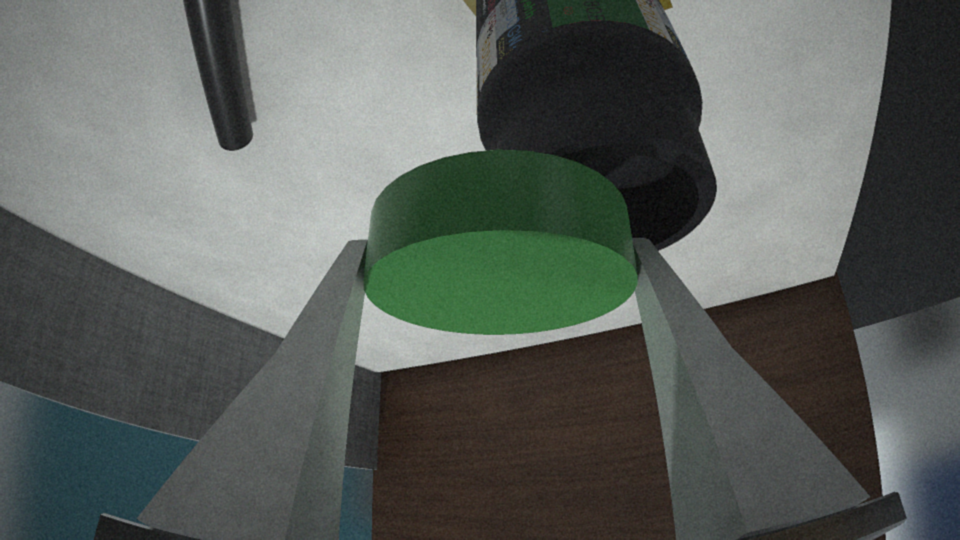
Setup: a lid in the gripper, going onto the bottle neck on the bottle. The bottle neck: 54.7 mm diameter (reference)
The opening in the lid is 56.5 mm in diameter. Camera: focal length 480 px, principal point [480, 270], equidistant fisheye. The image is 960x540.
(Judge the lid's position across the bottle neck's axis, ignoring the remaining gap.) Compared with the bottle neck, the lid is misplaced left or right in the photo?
Left

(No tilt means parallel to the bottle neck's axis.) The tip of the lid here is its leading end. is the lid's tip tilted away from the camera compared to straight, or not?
no

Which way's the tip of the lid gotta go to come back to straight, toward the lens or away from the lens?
Away
